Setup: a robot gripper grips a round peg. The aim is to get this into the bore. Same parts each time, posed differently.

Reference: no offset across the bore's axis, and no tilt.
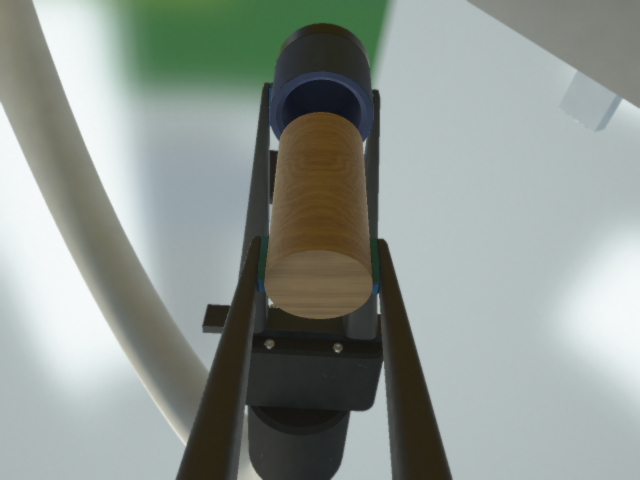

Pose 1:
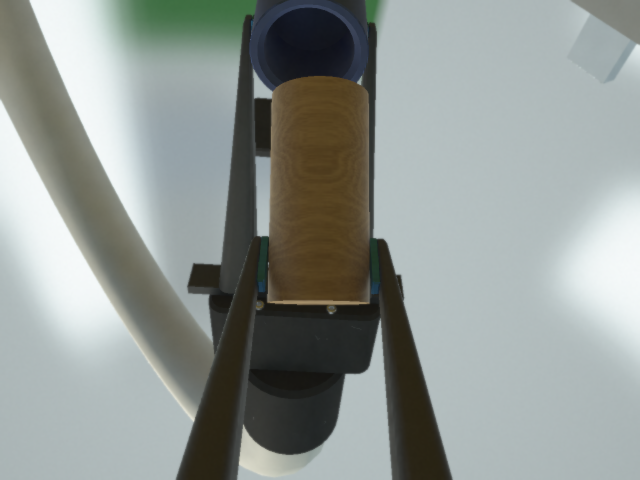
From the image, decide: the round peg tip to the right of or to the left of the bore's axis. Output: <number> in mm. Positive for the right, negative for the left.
3.6

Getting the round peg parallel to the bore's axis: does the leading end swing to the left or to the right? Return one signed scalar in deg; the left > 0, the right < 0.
-1
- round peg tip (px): (320, 98)
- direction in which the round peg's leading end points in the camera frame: [0.01, -0.99, 0.14]
